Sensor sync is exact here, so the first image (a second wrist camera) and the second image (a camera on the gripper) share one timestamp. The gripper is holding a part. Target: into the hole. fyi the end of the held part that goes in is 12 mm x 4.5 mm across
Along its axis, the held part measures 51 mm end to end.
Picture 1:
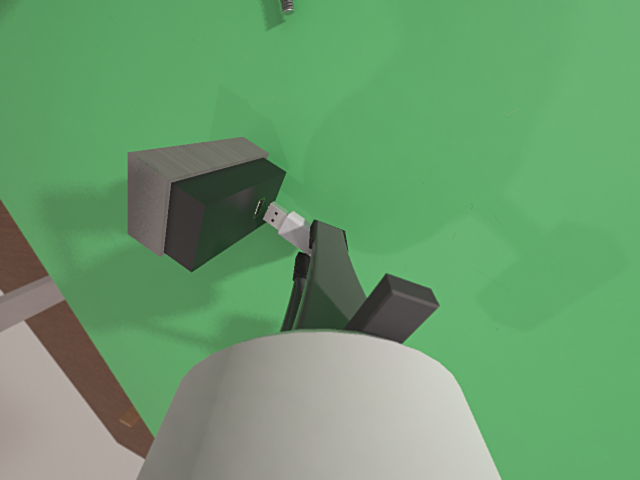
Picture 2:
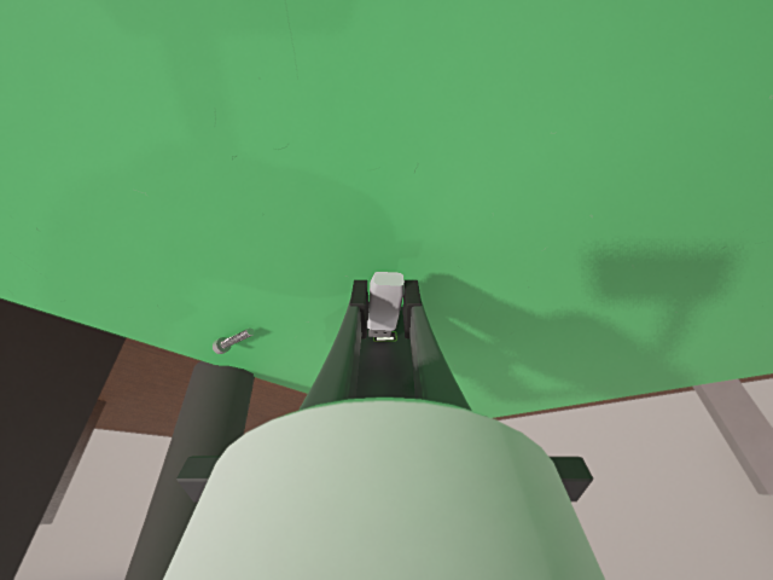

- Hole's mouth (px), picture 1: (258, 208)
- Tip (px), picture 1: (268, 210)
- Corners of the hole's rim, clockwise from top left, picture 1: (259, 201), (264, 198), (258, 214), (253, 217)
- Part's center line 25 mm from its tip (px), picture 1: (303, 234)
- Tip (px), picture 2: (379, 333)
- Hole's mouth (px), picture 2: (385, 336)
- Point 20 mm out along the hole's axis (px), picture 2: (386, 320)
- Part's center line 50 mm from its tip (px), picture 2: (388, 280)
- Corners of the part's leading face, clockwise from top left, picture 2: (369, 329), (389, 330), (390, 337), (368, 336)
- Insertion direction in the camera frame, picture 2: [-0.05, 0.56, 0.82]
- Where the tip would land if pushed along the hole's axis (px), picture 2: (379, 338)
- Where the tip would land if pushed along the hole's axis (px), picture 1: (259, 204)
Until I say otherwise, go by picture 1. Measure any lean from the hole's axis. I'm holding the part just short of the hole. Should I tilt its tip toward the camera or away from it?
Away from the camera.
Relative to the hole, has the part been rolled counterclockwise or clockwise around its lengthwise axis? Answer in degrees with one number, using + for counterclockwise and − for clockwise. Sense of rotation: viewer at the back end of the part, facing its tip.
-3
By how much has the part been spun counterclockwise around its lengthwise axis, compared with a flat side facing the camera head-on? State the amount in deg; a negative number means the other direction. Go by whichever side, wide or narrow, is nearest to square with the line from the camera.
32
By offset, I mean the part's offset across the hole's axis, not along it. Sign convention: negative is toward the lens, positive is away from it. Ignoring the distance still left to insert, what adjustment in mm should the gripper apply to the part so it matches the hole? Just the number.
3.1
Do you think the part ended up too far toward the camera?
Yes
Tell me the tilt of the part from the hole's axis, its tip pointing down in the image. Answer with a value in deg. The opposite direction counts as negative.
-2
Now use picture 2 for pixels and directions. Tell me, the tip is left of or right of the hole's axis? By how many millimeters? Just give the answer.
Left, 3.4 mm
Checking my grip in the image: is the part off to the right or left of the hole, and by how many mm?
Left, 3.4 mm
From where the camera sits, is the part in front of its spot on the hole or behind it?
in front
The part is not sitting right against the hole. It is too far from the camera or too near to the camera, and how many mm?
Too near to the camera, by 1.7 mm.
